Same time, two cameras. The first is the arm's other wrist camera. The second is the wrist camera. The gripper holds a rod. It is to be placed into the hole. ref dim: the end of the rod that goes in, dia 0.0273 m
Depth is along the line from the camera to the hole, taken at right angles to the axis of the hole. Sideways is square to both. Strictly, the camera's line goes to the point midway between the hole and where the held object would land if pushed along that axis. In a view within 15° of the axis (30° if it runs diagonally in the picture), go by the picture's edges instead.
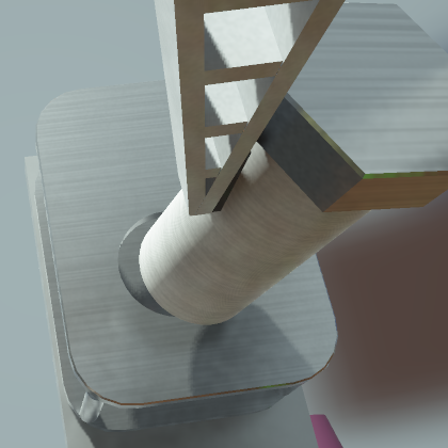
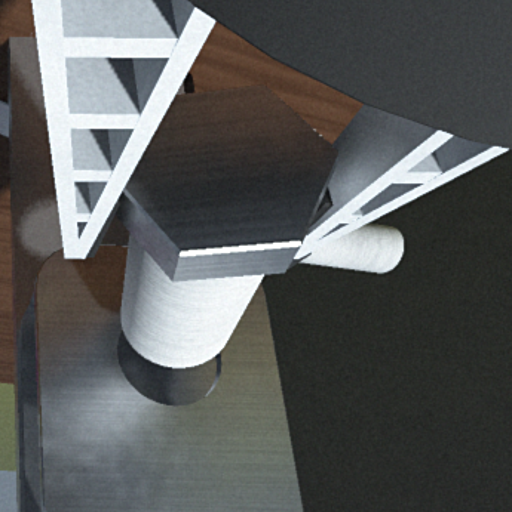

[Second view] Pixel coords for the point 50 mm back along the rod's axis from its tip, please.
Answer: [205, 221]
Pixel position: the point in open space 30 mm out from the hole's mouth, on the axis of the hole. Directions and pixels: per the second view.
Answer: [211, 313]
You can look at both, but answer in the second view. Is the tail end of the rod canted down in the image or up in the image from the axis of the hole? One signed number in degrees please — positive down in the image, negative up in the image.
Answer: 0
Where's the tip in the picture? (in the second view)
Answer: [175, 316]
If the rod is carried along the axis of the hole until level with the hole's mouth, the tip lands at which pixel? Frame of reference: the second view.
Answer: [161, 332]
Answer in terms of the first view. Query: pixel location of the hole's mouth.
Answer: [174, 262]
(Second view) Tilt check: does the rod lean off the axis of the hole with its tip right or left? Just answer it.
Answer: right
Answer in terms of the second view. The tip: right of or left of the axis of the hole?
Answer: left
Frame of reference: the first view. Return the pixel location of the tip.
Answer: [196, 267]
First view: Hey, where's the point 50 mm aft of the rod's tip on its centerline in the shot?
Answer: [312, 151]
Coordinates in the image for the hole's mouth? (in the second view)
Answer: [169, 355]
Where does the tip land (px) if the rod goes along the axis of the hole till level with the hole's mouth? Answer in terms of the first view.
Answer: [186, 285]
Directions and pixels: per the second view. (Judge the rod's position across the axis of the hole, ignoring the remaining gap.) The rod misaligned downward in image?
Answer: No
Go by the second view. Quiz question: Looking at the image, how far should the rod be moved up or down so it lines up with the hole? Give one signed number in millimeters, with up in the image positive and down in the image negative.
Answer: -6.4 mm
